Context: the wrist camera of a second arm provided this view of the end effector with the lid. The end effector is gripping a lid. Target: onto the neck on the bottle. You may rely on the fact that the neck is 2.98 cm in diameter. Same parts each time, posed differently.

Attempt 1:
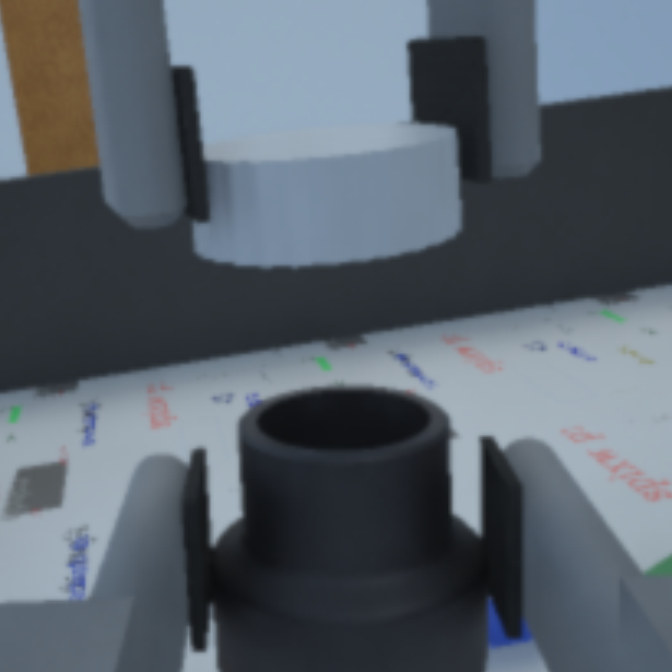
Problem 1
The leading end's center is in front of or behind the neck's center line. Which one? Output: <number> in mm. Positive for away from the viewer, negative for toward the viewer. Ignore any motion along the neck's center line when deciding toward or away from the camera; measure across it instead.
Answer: 4
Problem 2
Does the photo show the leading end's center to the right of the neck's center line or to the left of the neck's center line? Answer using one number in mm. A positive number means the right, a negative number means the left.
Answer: -1
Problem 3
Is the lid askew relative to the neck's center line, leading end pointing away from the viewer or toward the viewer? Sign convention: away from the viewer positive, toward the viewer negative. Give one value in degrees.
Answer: 1
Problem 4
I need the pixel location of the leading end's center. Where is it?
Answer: (326, 235)

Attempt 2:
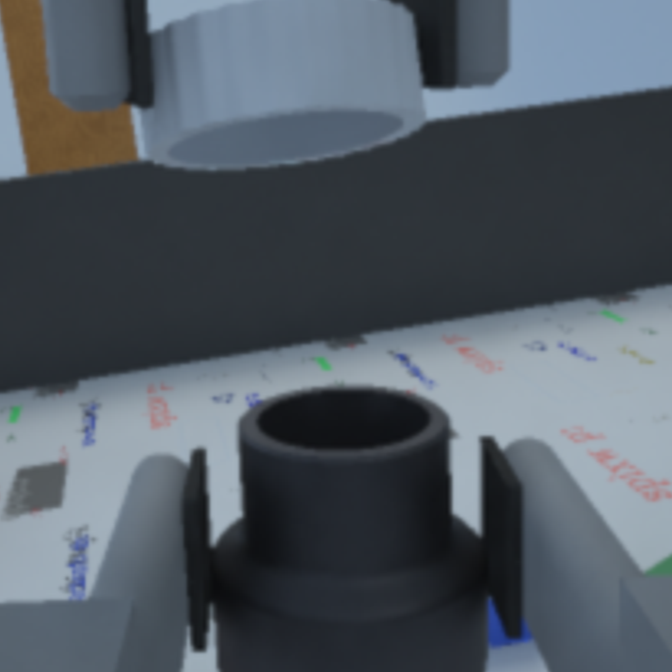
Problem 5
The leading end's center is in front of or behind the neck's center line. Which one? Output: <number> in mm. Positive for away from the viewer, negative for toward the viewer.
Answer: -1
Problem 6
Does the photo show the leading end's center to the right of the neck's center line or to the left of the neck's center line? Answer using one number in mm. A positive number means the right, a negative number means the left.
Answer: -6
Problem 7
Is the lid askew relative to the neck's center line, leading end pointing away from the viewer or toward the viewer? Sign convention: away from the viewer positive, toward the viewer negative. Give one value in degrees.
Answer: -16
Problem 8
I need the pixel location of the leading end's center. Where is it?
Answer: (285, 140)

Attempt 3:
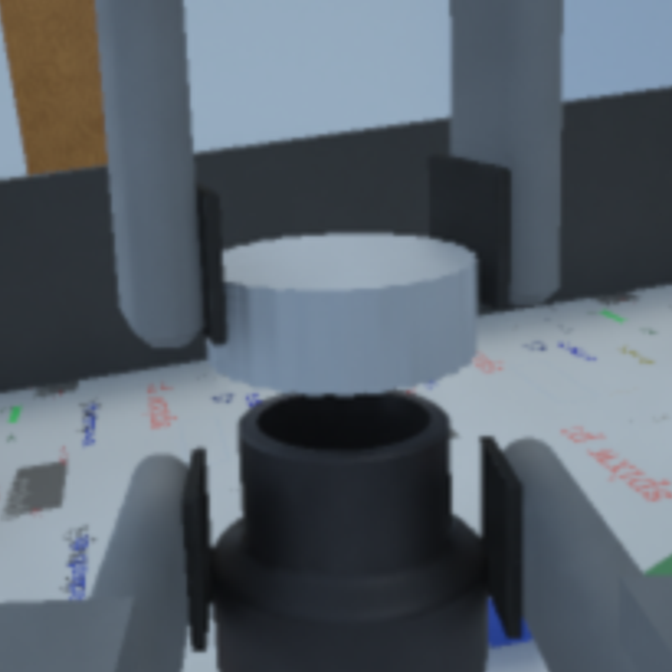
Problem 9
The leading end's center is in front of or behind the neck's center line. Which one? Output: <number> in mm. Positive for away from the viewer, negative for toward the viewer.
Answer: 0
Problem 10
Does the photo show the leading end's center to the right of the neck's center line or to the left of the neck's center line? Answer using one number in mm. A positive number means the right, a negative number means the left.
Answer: 0
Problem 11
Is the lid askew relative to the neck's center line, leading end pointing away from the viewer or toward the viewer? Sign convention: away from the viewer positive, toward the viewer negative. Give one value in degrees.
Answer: 0
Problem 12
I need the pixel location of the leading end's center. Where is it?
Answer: (340, 351)

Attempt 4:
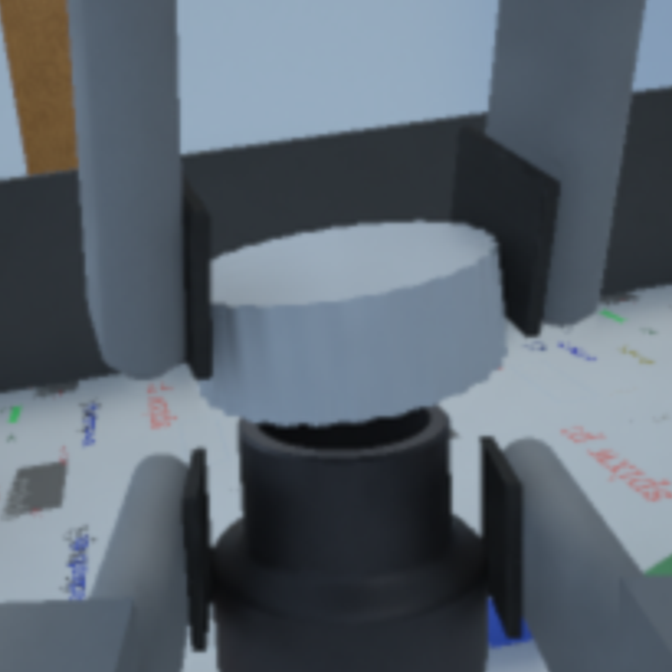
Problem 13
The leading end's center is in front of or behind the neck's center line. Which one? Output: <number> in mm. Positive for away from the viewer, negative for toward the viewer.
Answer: -19
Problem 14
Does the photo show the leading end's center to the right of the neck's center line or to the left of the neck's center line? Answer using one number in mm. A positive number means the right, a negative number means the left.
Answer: 1
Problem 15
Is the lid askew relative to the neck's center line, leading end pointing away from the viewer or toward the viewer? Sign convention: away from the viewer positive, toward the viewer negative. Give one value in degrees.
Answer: 1
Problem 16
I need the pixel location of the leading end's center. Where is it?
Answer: (351, 364)

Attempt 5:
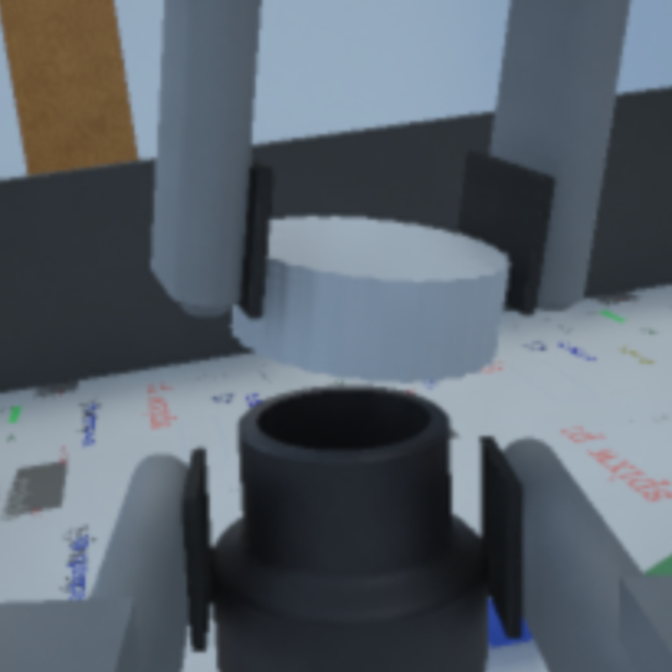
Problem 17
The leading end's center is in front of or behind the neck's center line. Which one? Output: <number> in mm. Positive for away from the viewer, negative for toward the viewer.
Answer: 2
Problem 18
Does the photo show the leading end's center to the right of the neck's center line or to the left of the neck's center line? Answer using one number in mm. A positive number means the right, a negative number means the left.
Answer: 3
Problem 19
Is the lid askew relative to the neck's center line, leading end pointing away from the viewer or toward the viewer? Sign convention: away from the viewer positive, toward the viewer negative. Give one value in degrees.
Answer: 2
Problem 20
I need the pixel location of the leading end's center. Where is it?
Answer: (363, 336)

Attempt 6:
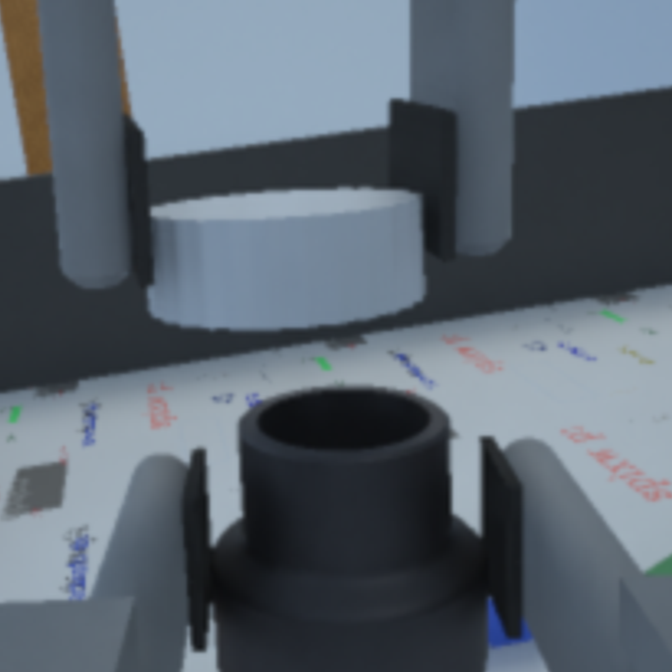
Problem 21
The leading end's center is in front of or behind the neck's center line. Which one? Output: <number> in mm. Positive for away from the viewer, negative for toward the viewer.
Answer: -2
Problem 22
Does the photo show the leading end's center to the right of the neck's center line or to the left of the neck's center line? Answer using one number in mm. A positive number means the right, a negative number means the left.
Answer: -7
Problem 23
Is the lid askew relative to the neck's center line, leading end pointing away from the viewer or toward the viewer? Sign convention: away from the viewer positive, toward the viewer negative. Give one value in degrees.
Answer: -3
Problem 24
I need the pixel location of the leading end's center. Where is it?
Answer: (286, 299)

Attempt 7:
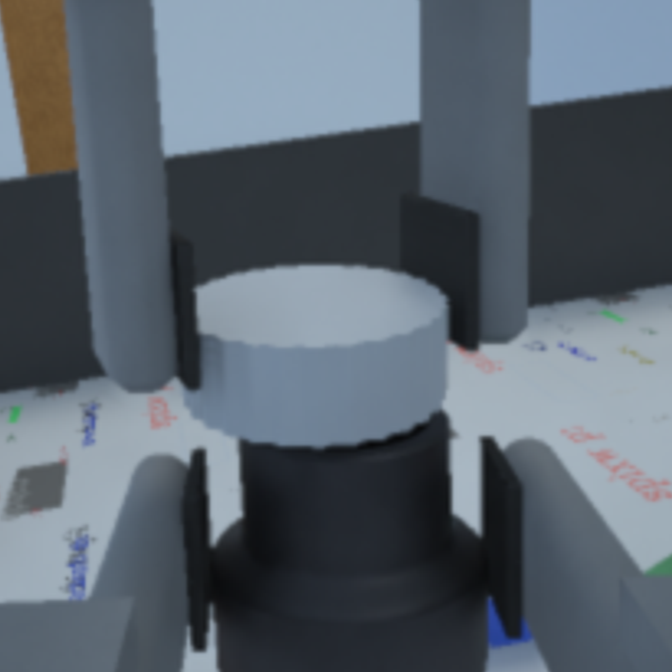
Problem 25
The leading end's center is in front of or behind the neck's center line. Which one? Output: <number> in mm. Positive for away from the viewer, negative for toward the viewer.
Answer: 1
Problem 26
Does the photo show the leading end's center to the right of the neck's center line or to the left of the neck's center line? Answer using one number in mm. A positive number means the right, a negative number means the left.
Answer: -4
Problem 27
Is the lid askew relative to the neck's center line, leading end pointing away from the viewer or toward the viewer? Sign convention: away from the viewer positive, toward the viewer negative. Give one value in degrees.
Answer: 4
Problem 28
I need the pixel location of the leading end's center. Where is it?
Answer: (313, 390)

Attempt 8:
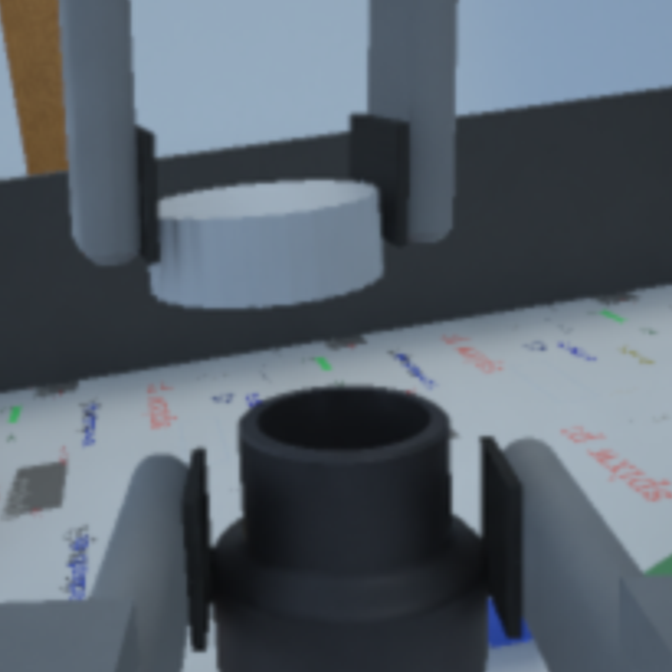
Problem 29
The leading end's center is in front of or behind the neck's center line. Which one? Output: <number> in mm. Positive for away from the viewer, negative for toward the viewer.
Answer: 24
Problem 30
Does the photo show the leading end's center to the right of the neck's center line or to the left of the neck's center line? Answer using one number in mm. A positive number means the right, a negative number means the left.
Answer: -10
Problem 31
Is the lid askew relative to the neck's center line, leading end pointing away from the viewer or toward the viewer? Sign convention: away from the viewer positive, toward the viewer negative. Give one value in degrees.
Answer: 0
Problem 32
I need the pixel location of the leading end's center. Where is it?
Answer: (267, 279)
